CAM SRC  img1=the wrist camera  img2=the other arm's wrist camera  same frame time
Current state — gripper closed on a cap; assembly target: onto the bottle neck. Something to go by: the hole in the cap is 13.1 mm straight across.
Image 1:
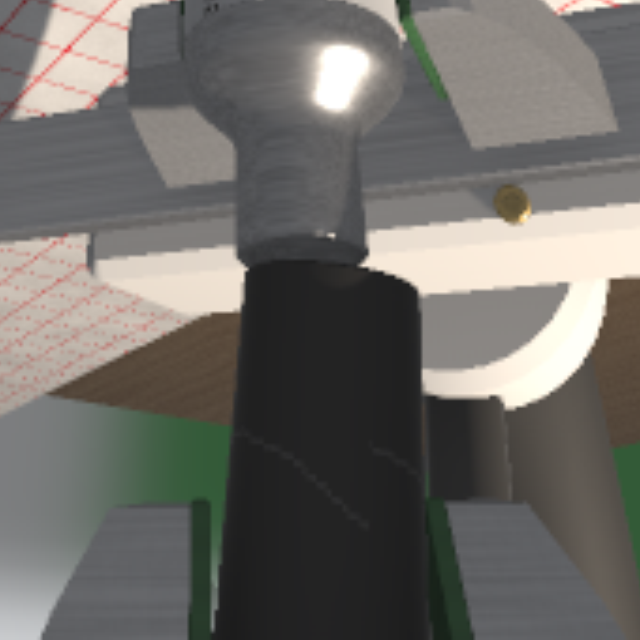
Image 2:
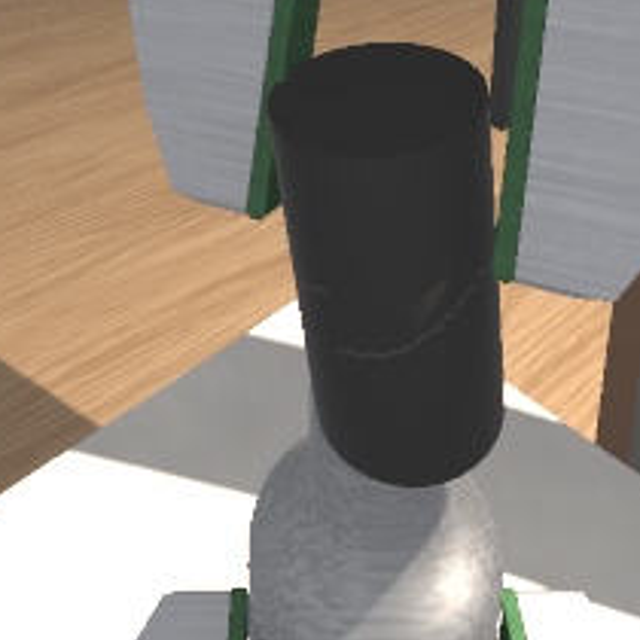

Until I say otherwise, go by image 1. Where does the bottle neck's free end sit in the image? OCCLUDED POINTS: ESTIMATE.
(301, 257)
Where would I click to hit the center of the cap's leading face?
(331, 281)
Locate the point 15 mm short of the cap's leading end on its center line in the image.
(324, 490)
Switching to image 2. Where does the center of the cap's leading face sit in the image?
(408, 394)
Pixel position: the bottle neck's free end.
(379, 392)
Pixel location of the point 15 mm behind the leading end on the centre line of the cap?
(392, 252)
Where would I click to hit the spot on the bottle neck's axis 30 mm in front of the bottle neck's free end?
(391, 82)
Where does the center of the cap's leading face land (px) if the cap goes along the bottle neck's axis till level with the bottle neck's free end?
(407, 409)
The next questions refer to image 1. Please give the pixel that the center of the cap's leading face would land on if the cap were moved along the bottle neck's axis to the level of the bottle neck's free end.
(329, 261)
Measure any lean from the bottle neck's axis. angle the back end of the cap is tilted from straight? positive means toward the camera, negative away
-4.8°
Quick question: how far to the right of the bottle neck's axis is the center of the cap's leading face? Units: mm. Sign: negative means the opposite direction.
2.6
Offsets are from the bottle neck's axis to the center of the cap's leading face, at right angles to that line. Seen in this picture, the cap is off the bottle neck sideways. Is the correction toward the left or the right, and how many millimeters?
Toward the left, 2.6 mm
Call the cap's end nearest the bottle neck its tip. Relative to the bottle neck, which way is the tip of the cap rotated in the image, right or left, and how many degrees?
Right, 6.5 degrees
